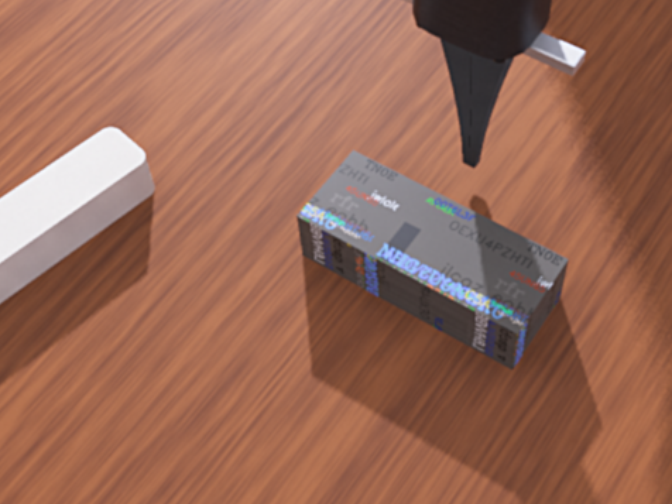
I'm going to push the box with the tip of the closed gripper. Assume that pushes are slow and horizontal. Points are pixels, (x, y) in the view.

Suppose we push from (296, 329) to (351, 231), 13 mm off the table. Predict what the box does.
It slides, and turns clockwise by about 15° (seen from above).
